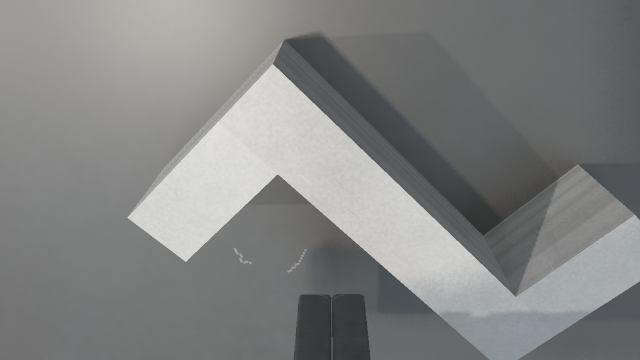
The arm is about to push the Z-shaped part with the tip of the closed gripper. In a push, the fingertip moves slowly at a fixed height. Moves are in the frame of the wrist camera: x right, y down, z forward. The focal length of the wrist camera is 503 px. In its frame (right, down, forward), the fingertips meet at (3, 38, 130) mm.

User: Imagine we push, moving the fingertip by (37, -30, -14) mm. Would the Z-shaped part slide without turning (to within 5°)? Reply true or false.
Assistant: false

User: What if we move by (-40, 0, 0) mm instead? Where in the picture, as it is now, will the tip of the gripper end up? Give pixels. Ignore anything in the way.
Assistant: (176, 325)

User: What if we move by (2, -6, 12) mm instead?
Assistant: (337, 293)

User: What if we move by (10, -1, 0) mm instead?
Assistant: (370, 320)
